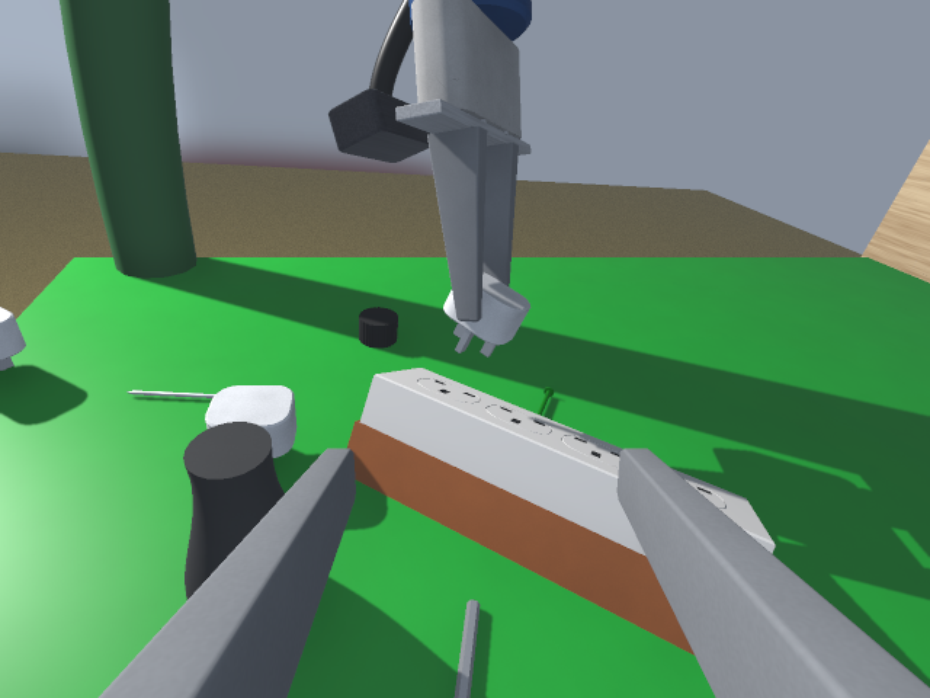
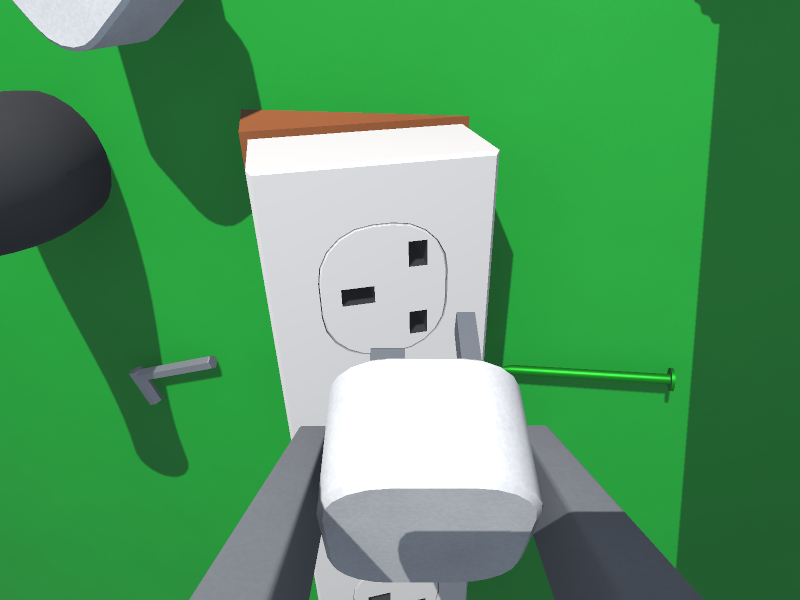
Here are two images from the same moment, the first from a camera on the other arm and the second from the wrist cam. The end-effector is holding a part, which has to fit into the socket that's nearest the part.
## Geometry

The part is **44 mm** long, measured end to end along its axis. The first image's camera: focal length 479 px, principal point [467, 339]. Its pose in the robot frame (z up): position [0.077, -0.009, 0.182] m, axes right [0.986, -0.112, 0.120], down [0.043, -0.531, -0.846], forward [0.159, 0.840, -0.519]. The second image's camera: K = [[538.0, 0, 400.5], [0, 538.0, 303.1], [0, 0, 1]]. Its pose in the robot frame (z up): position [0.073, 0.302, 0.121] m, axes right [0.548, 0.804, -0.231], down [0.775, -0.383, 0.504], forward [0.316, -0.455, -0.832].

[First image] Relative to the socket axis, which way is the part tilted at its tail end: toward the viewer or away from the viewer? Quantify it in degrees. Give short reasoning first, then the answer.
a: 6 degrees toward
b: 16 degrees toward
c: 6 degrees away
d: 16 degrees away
If it were straight, the part would be seen about 82° from end-on
It's seen about 66° from end-on
Its tail end leans 82 - 66 = 16° toward the viewer, so its leading end points away from the viewer
Final answer: b

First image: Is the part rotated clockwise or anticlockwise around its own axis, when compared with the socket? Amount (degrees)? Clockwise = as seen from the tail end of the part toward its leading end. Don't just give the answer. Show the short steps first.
Across its leading end, its midline runs from [447, 335] to [482, 360]
Matched to the socket, that would run from [447, 335] to [482, 360]
So it's rolled about 0°
Final answer: 0 degrees

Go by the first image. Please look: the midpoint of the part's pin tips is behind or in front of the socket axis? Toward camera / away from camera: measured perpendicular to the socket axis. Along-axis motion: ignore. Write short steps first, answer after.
The first image: leading end at [464, 348], socket at [448, 390]
The second image: leading end at [419, 352], socket at [385, 293]
Let g be the gap along the axis, d the offset away from the first image's camera, and s the offset to the right in the first image
s ≈ 1.5 mm
In the first image it looks 28.2 mm out along the axis: 0.97 g + 0.23 d = 28.2
In the second image it looks 2.4 mm across the axis (right is positive): 1.0 d + 0.04 s = 2.4
Solving: g = 28.5 mm, d = 2.3 mm
Final answer: behind

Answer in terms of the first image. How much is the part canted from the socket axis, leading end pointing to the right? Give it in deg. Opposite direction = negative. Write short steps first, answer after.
Leading end at [464, 348]
30 mm back along its center line: [486, 308]
If it were straight, that would be at [479, 302]
The difference has a component of 8.0 px to the right
At about 1.62 px/mm, that's 8.0 / 1.62 = 4.9 mm
Its tail end leans asin(4.9 / 30) = 9° that way, so its leading end points to the left
Final answer: -9
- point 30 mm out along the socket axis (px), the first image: [463, 345]
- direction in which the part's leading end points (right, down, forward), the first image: [-0.43, 0.81, 0.39]
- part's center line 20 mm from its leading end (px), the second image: [422, 426]
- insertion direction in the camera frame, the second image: [-0.22, -0.50, 0.84]
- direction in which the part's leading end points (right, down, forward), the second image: [0.00, -0.71, 0.70]
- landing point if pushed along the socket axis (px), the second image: [394, 293]
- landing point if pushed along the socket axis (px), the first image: [451, 390]

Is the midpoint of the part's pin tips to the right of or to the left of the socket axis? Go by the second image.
right

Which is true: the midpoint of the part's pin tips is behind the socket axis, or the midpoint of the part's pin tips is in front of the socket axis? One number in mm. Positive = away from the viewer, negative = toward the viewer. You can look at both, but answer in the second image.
1.5

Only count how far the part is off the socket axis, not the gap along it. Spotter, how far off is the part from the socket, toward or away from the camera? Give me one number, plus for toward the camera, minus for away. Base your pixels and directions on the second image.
-1.5 mm
